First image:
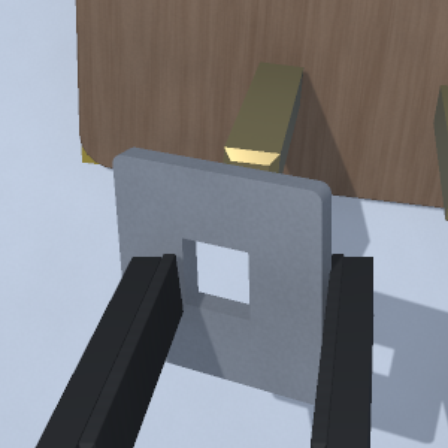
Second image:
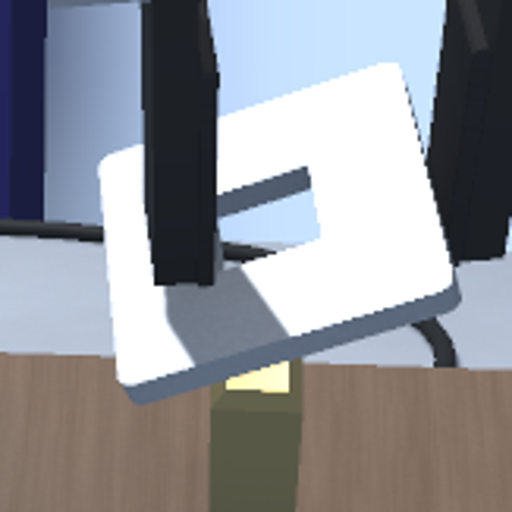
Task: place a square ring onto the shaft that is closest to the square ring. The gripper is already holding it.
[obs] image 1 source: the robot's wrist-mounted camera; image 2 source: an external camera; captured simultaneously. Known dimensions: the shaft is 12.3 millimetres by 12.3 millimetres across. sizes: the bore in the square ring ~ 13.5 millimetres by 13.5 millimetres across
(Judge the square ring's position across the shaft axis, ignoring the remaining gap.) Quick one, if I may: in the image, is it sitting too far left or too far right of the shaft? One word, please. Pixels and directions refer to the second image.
right
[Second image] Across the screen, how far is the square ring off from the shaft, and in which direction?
1.4 mm to the right
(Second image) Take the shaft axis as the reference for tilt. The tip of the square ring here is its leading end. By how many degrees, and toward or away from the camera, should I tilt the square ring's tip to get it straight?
4 degrees, away from the camera.
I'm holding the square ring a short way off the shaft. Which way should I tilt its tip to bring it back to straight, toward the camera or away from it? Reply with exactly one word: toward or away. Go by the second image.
away
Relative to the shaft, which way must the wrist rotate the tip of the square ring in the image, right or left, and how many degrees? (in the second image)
Left, 20 degrees
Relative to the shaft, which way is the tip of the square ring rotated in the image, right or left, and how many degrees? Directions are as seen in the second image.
Right, 20 degrees
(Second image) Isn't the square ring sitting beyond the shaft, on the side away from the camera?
No
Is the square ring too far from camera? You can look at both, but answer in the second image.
No
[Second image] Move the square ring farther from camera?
Yes
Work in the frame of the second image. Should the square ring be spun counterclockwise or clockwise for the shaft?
Clockwise
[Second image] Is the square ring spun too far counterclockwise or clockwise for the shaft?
Counterclockwise
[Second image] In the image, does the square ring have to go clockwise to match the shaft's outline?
Yes.
